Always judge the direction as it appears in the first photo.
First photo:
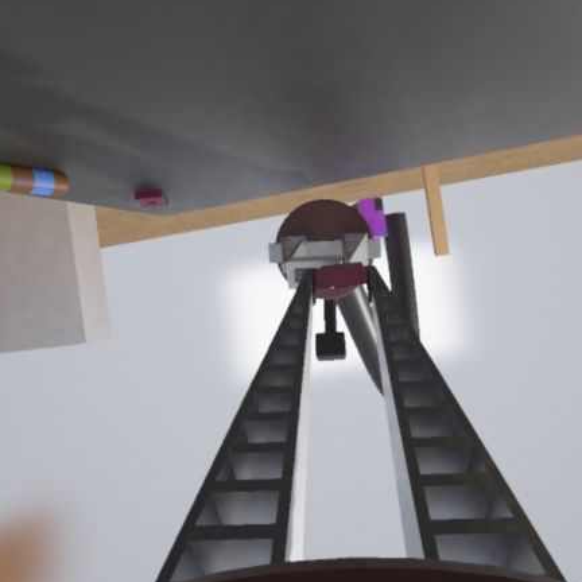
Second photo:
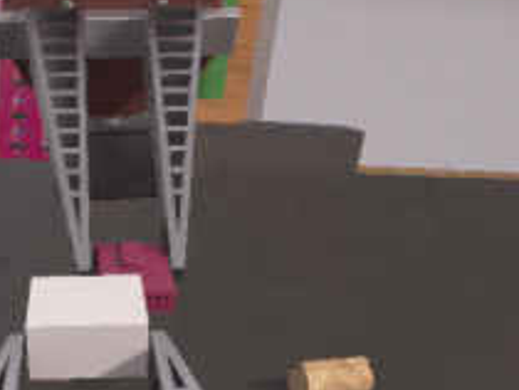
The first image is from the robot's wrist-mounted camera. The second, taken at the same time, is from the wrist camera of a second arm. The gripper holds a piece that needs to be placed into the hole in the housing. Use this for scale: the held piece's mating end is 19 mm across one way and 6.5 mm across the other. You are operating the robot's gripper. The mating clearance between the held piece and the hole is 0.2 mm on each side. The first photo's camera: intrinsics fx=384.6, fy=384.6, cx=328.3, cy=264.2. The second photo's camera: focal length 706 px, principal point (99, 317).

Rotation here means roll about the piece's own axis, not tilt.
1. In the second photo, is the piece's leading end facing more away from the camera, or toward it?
toward
